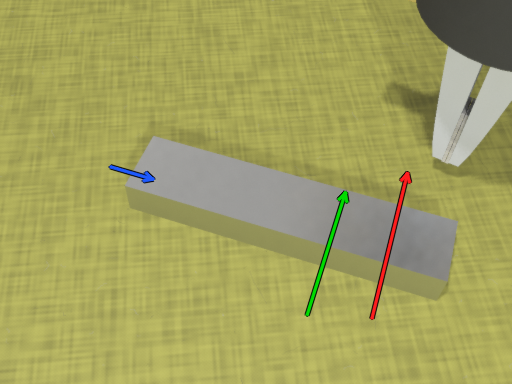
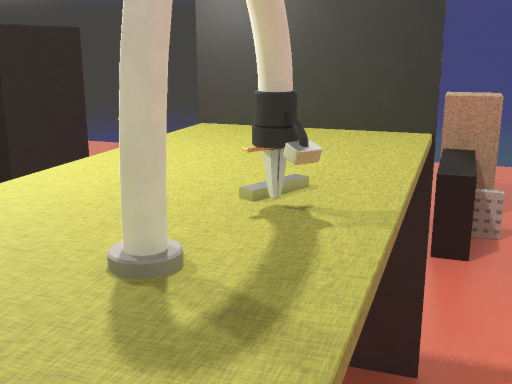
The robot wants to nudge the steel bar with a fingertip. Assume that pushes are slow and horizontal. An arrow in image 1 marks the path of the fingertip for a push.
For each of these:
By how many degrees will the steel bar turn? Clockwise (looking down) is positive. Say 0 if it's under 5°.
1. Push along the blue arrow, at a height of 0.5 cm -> 0
